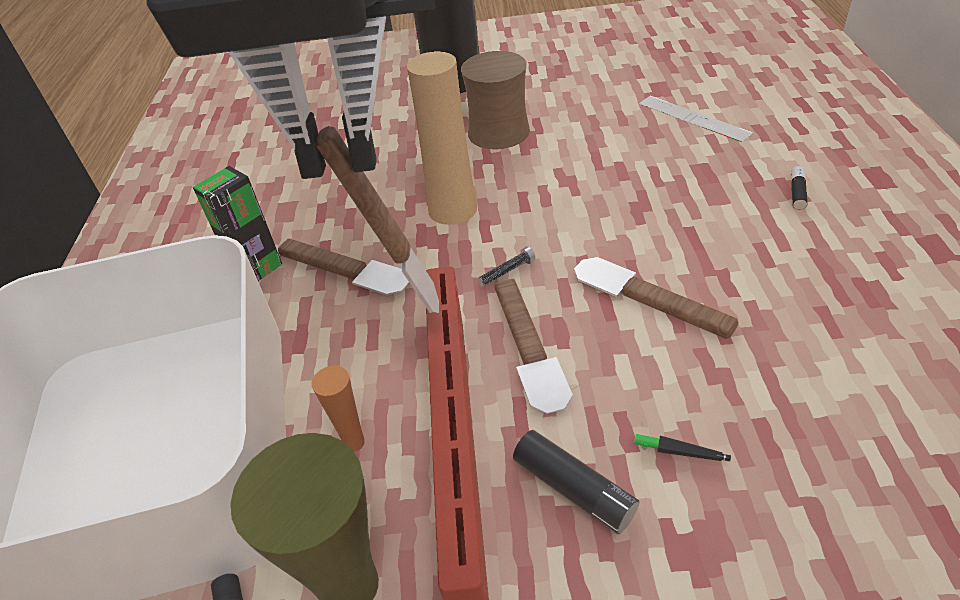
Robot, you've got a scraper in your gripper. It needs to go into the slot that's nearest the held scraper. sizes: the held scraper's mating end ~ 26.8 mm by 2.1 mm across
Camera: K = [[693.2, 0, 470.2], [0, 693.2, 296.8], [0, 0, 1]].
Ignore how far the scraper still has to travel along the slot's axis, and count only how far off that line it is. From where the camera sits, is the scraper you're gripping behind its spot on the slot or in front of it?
In front
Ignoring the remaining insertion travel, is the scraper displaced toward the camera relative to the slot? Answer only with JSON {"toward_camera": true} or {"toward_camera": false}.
{"toward_camera": true}
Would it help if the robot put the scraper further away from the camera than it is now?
Yes
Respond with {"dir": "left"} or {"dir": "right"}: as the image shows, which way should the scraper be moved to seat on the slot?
{"dir": "right"}
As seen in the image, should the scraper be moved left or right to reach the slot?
Right
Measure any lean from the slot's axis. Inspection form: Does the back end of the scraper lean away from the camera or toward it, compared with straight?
The back end leans 9.3° away from the camera.
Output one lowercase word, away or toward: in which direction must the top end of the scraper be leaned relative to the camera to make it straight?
toward
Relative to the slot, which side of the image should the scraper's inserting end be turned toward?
Left
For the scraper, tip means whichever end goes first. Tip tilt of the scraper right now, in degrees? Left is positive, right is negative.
-18.8°
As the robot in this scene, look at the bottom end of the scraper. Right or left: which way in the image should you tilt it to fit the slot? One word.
left
